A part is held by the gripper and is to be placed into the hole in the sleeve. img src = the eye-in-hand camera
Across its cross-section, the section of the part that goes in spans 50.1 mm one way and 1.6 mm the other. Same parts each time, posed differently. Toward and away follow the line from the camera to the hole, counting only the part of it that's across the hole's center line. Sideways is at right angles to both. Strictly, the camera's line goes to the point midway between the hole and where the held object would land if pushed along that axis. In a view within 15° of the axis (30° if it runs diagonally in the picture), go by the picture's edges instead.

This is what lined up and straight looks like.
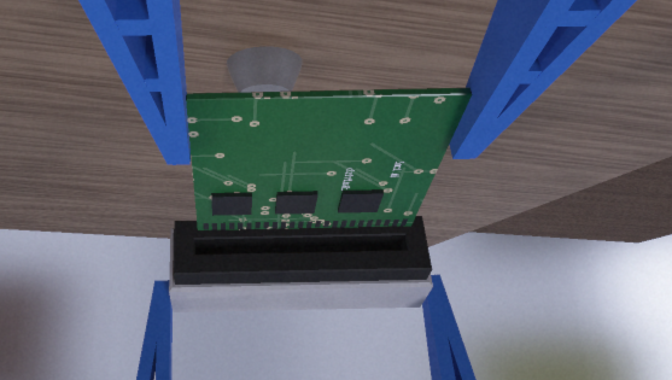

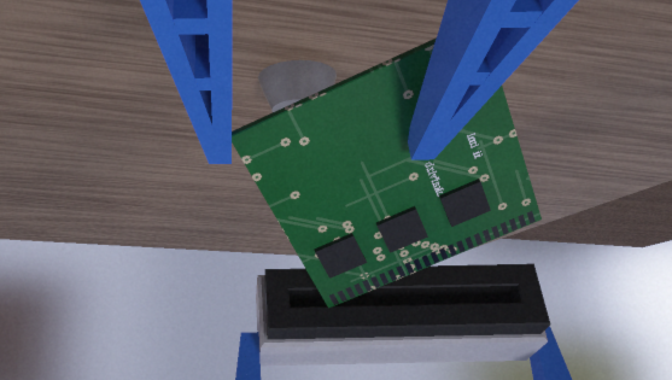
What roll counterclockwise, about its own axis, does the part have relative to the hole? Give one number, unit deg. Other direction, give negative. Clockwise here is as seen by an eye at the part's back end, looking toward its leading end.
11

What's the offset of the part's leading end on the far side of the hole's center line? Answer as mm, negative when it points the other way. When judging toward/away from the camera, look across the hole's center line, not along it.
6.4

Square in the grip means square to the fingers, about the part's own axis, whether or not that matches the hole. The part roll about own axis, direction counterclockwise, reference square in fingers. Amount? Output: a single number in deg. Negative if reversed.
7

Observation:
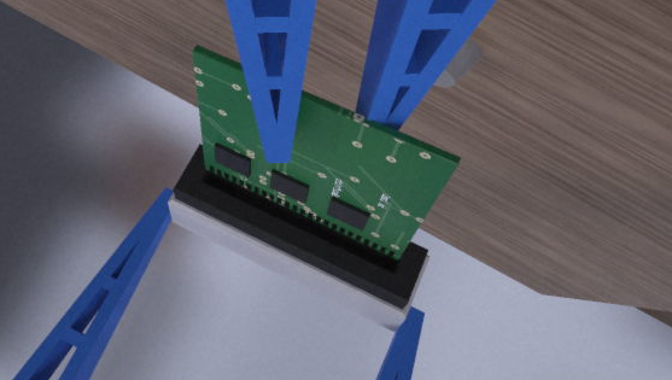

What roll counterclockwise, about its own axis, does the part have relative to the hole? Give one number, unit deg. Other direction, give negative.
0

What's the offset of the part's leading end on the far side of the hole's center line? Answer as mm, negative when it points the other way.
-0.7

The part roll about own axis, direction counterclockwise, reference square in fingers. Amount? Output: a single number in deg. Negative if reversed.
-28

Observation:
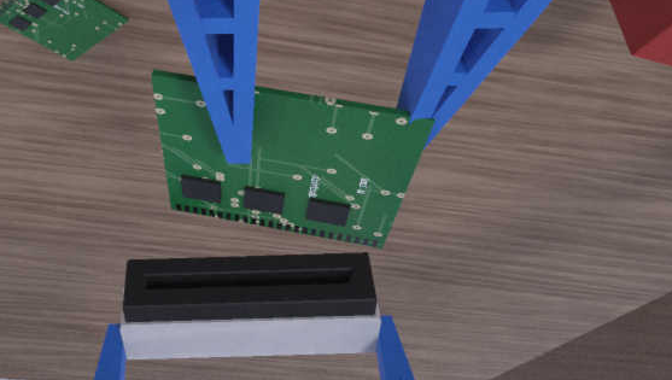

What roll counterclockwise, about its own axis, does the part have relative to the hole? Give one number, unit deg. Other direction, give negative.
-13

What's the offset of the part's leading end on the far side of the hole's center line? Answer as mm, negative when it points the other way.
1.2

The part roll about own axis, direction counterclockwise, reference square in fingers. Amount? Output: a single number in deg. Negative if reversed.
-13

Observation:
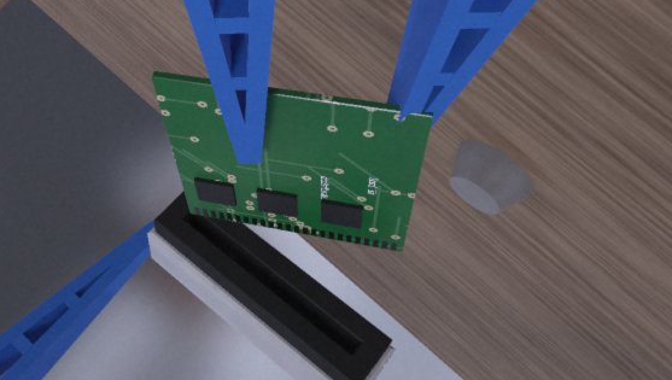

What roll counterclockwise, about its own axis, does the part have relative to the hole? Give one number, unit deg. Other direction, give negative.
27

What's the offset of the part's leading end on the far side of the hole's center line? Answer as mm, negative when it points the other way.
7.6

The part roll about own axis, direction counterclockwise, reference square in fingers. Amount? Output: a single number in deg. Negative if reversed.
-15

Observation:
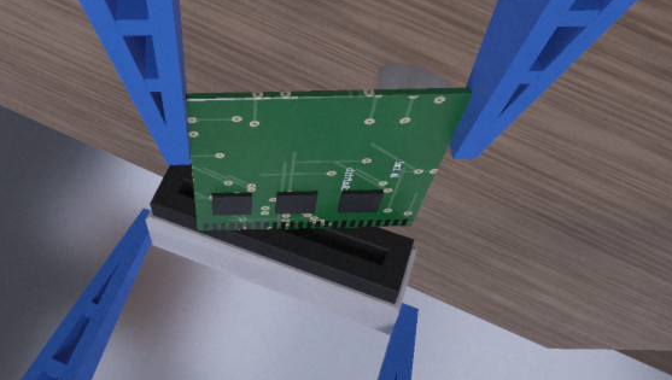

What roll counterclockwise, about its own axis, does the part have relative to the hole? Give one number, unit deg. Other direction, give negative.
24

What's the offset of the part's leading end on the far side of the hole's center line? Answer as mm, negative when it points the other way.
-2.4

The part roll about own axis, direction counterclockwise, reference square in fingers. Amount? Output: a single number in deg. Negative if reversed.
0
